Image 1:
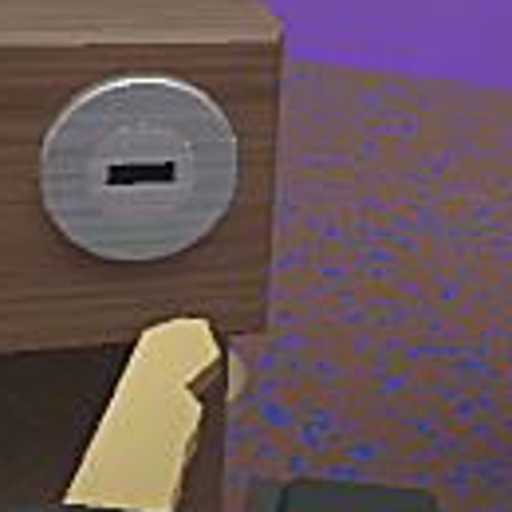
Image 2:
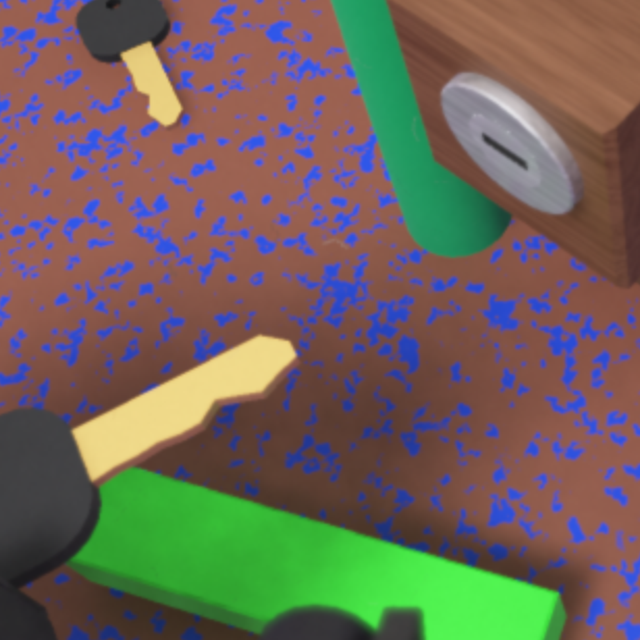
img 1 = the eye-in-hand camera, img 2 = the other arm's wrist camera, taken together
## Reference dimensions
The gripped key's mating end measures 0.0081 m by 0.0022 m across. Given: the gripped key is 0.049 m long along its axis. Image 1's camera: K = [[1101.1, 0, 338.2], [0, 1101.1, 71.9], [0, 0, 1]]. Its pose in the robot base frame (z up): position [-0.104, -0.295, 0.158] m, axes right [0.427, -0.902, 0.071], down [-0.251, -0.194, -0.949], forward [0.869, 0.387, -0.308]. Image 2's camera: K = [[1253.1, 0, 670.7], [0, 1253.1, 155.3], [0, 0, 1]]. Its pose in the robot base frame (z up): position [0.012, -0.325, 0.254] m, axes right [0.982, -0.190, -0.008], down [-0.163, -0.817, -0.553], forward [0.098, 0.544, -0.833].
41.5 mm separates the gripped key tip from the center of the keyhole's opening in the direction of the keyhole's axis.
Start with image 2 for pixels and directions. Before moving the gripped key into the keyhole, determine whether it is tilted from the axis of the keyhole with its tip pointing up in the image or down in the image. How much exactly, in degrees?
18.5 degrees down

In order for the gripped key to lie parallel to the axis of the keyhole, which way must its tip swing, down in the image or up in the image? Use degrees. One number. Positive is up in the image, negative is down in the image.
18.5

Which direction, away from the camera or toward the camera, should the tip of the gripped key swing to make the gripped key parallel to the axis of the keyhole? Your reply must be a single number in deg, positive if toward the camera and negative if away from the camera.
-8.8

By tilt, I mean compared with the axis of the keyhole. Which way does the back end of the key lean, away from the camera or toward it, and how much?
Away from the camera, 8.8 degrees.

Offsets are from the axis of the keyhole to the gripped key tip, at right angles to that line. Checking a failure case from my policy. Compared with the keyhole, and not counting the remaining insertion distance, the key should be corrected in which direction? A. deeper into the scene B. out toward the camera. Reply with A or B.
A
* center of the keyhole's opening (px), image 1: (141, 173)
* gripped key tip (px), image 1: (193, 329)
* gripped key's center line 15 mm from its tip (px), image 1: (157, 421)
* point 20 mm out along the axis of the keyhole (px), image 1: (162, 243)
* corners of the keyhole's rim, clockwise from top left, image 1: (107, 164), (176, 161), (175, 182), (107, 185)
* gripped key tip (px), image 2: (294, 352)
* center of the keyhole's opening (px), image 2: (505, 151)
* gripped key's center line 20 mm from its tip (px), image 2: (147, 428)
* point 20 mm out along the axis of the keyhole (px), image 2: (410, 245)
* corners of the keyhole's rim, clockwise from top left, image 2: (481, 131), (526, 161), (528, 172), (484, 142)
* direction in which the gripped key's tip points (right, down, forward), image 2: [0.85, -0.44, 0.31]
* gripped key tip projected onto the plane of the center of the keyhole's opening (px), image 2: (503, 144)
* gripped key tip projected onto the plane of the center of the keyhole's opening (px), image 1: (142, 160)
